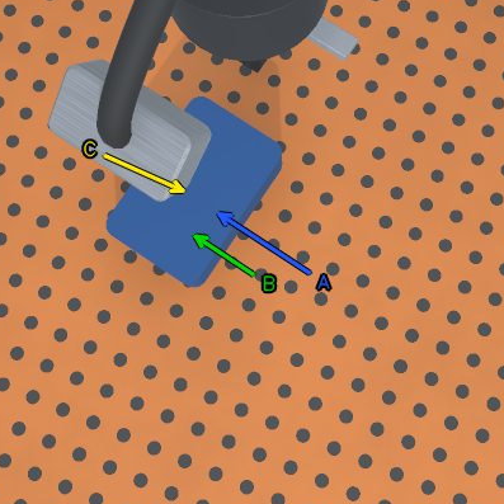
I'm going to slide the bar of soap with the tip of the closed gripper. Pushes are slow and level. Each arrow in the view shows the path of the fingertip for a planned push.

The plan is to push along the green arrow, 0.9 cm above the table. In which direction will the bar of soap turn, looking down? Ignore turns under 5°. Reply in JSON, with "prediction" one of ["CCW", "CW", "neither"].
{"prediction": "CW"}
